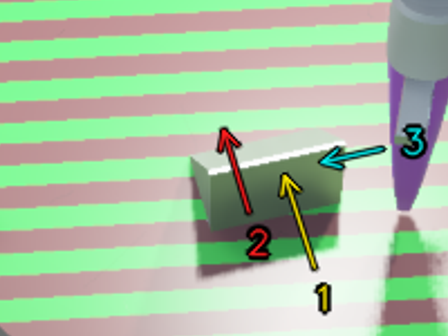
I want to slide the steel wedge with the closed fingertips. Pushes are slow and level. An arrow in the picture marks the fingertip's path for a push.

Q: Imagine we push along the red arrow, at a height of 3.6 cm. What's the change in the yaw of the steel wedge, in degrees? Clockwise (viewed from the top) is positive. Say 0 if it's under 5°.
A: 43

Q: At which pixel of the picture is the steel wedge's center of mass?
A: (268, 171)

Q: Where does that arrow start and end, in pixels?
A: From (249, 212) to (223, 130)
